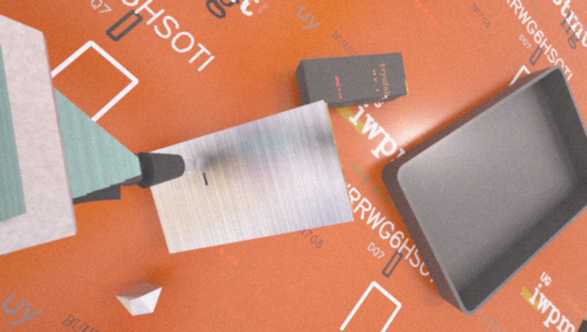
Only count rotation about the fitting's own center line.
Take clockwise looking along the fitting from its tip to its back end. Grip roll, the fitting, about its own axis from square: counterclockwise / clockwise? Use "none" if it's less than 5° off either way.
counterclockwise
